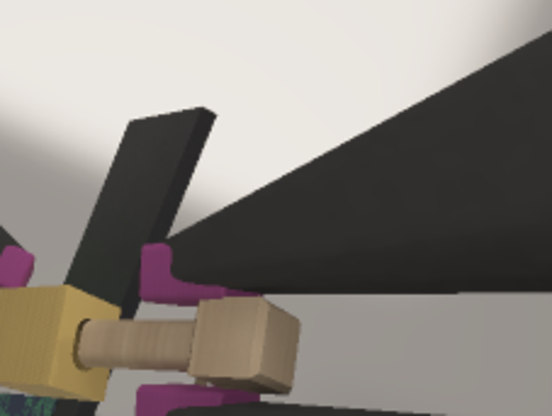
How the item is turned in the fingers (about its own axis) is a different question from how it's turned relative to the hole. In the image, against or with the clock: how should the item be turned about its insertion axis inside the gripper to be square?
against the clock
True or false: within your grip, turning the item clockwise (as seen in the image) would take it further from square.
True
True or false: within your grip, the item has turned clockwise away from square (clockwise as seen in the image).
True
